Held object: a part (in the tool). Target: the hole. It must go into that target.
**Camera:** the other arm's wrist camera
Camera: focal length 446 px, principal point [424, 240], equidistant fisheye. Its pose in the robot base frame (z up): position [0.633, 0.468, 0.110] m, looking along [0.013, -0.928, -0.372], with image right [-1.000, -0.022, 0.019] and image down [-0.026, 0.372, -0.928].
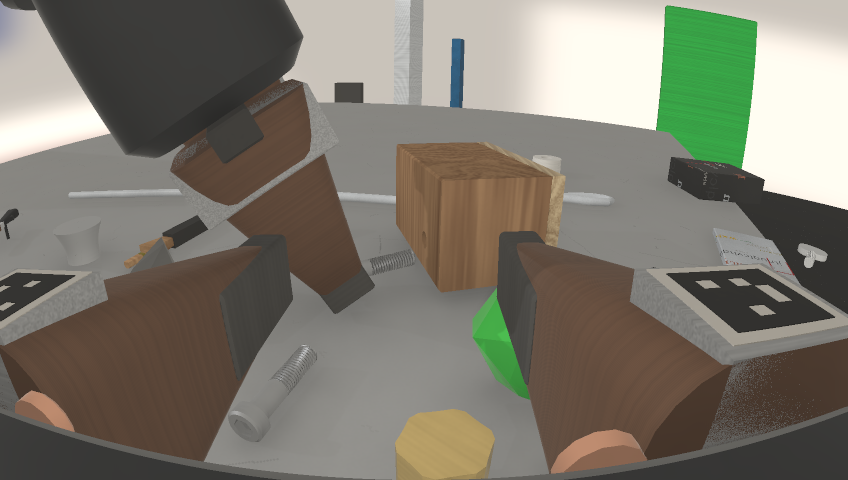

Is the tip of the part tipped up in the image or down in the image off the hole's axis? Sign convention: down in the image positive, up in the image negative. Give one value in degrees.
-7.8
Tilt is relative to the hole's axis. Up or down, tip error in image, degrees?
Up 7.8°
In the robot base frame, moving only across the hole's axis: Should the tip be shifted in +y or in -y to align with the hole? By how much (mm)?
-y, 3 mm
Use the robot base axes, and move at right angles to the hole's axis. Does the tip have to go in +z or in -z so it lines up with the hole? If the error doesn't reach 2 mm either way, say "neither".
+z
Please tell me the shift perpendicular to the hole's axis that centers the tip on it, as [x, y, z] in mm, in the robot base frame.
[1.1, -3.5, 4.5]
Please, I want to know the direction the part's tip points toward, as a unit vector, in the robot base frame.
[-0.88, -0.46, 0.07]
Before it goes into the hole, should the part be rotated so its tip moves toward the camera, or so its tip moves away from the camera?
It should be rotated so its tip moves toward the camera.
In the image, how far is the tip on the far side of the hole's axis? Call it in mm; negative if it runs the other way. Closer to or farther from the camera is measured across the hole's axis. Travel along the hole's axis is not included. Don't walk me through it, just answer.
-2
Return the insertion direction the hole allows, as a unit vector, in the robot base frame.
[-0.96, -0.29, 0.00]
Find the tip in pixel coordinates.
[412, 256]
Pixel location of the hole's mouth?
[424, 239]
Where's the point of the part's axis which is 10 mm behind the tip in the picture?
[385, 263]
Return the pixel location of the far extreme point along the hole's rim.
[422, 240]
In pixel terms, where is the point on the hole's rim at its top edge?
[423, 231]
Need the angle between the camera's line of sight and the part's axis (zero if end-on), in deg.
68.8°
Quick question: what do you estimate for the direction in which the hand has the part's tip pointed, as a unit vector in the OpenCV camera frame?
[0.89, -0.21, 0.39]
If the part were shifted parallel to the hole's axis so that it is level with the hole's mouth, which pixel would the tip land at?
[426, 255]
